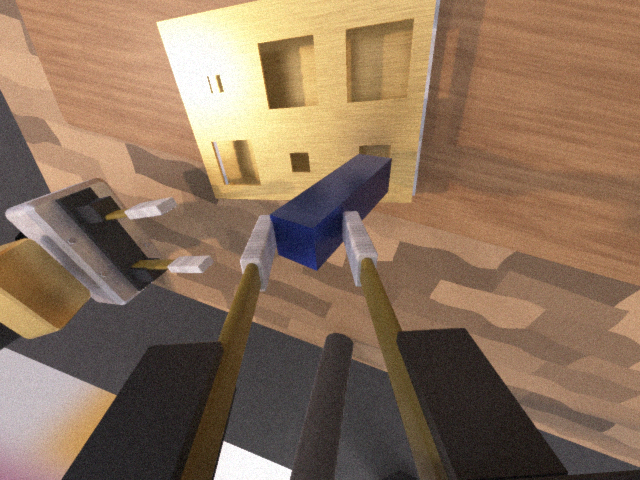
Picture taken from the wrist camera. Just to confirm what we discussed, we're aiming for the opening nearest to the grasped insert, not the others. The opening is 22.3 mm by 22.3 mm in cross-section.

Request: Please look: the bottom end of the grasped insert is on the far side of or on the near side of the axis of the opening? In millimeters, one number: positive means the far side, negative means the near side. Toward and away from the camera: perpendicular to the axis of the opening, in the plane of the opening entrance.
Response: 0.2
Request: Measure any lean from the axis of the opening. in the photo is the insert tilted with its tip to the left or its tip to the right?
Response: right
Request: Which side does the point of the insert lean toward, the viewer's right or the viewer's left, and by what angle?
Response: The viewer's right, 18°
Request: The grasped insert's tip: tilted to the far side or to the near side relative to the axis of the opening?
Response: near side
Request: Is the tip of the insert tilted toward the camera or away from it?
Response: toward
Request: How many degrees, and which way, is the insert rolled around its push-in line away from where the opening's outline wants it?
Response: 3° clockwise.
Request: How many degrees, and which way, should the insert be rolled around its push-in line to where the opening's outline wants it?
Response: 3° counterclockwise.
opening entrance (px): [374, 161]
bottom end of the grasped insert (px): [373, 173]
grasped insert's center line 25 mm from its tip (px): [356, 188]
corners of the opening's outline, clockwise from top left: [358, 145], [391, 144], [388, 176], [358, 176]
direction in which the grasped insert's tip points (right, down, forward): [0.54, -0.53, 0.65]
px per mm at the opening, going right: 1.4
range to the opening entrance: 19.0 cm
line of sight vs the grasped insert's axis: 30°
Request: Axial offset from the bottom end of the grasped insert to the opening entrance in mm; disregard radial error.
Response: Can't tell exactly from this far: probably 13 to 33 mm. A closer look would settle it.
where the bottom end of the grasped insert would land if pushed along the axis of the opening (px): [376, 162]
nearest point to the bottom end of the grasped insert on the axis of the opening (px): [371, 172]
